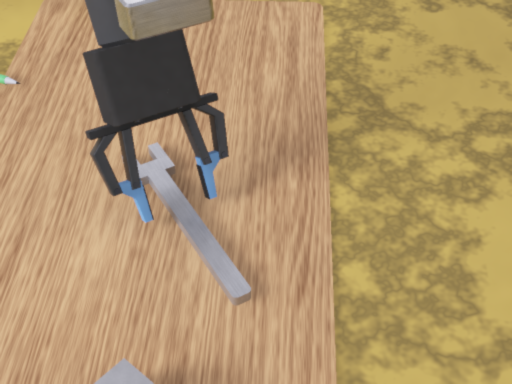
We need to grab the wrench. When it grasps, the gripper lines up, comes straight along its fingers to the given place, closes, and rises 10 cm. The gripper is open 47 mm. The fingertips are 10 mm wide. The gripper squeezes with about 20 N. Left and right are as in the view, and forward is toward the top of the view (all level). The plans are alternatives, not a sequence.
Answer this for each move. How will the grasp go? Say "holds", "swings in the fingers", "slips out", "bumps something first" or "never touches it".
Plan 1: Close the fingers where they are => holds
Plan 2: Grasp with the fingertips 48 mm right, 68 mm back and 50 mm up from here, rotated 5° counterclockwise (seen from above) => never touches it
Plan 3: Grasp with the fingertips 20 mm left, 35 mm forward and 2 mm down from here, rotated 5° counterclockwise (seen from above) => holds
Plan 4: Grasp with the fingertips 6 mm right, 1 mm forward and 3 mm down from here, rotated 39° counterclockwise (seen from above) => slips out
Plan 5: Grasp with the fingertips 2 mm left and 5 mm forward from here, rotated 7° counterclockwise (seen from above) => holds
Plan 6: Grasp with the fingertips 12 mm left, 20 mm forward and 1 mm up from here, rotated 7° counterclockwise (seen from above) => holds
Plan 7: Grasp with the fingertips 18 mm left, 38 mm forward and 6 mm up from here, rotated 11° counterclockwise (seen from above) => never touches it
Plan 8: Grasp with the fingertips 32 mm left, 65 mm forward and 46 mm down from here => bumps something first
